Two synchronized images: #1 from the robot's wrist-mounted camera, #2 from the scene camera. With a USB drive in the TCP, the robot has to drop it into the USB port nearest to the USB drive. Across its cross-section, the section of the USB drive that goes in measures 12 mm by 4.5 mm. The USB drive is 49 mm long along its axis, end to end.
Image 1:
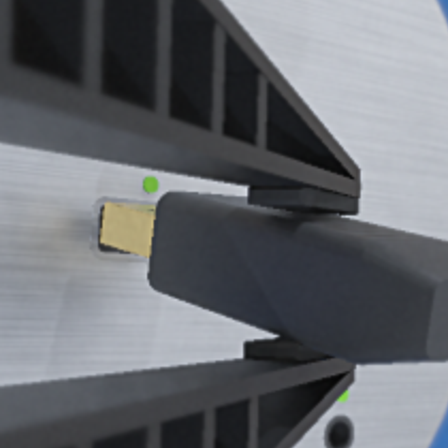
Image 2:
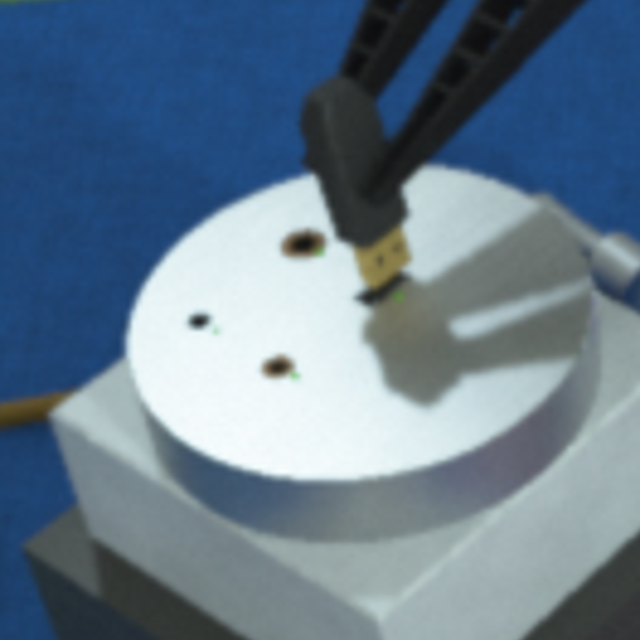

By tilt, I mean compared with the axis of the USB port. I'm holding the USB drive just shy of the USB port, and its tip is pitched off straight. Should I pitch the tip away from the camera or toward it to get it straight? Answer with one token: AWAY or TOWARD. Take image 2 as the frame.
AWAY

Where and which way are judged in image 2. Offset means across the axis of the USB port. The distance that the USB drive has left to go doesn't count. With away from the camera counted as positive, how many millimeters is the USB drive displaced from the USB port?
0.8 mm

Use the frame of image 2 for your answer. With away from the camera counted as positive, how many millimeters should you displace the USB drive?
-0.8 mm

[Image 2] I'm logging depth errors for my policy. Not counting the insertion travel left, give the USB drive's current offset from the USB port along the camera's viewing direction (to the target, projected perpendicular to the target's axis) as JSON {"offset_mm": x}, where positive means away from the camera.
{"offset_mm": 0.8}

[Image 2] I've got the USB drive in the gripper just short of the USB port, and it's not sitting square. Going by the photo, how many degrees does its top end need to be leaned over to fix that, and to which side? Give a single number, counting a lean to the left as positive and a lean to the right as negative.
-5.5°

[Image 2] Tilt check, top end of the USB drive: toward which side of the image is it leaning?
Left

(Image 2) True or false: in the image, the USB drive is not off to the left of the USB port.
True

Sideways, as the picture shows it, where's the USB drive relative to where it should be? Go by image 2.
Too far right
